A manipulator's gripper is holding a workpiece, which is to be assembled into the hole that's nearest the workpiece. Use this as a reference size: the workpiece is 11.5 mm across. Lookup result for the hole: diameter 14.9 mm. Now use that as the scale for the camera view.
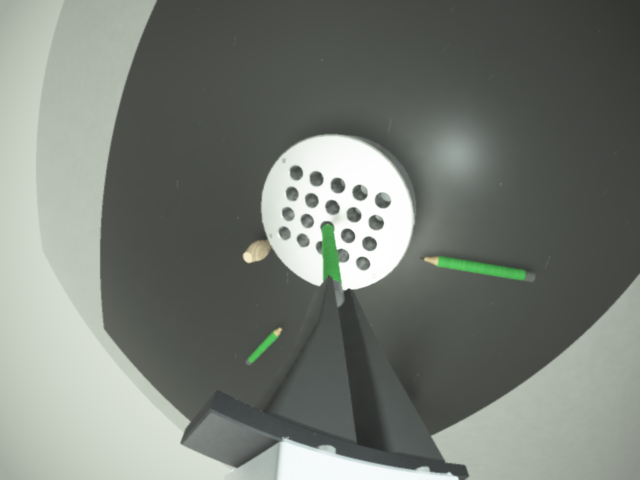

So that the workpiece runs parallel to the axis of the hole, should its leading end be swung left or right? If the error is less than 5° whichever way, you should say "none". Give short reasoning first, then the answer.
Leading end at (327, 224)
50 mm back along its center line: (329, 242)
If it were straight, that would be at (306, 240)
The difference has a component of 21.4 px right
At about 1.15 px/mm, that's 21.4 / 1.15 = 18.6 mm
Its tail end leans asin(18.6 / 50) = 22° that way, so its leading end points left
Answer: Right
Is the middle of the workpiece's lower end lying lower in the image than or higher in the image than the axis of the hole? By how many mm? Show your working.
Leading end at (327, 224), hole at (326, 228)
Gap along the axis ≈ 0.4 mm
Pushed straight in, it lands at (327, 223)
Its miss has a component of 4.6 px toward the top of the picture
Scale that way ≈ 0.98 px/mm
Offset = 4.6 / 0.98 = 4.7 mm
Answer: Higher, 4.7 mm
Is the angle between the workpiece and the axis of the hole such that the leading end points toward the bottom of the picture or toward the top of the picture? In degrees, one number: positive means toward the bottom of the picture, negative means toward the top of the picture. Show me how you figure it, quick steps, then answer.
Leading end at (327, 224)
50 mm back along its center line: (329, 242)
If it were straight, that would be at (306, 240)
The difference has a component of 0.4 px toward the bottom of the picture
At about 1.15 px/mm, that's 0.4 / 1.15 = 0.3 mm
Its tail end leans asin(0.3 / 50) = 0° that way
Answer: 0
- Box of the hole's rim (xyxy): [319, 221, 334, 235]
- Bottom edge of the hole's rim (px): (326, 235)
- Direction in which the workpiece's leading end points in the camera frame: [0.00, -0.35, 0.94]
